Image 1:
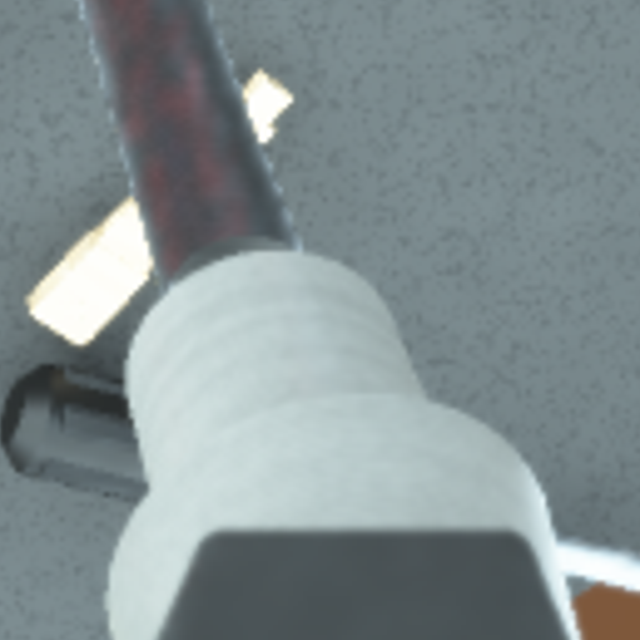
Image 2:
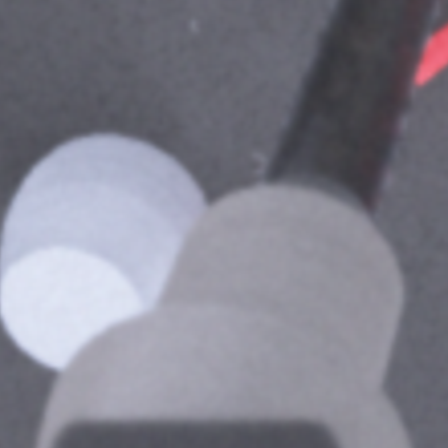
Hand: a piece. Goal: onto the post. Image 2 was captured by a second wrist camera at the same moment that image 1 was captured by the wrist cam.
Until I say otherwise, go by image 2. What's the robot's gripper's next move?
It's lined up and straight, so guide it straight on.
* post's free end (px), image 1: [240, 300]
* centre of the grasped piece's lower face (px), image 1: [262, 365]
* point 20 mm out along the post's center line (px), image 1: [306, 498]
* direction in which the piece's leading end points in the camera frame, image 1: [-0.22, -0.54, 0.82]
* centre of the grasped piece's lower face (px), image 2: [289, 281]
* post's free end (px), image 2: [308, 227]
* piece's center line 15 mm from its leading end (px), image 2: [243, 412]
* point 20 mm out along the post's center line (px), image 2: [250, 392]
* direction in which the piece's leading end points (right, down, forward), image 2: [0.22, -0.54, 0.82]
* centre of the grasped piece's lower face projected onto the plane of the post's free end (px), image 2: [308, 227]
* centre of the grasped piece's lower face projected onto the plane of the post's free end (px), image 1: [240, 300]
